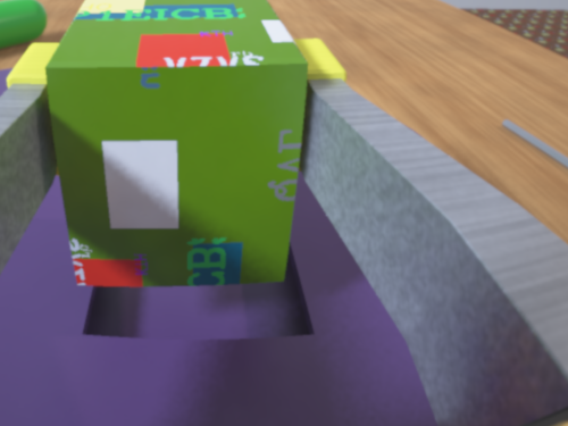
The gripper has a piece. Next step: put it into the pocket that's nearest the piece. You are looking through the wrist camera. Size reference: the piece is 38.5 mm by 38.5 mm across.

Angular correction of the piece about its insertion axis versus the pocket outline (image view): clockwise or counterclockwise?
clockwise
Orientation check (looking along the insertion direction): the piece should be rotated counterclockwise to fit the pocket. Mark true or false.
False
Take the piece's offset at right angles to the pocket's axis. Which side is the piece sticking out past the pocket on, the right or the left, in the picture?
left
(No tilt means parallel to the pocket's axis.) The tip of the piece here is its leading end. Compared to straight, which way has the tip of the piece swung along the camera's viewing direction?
Away from the camera
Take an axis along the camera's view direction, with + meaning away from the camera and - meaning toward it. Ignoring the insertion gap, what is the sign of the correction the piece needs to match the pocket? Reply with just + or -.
+
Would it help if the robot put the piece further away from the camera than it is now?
Yes
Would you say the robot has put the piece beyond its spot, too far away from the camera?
No
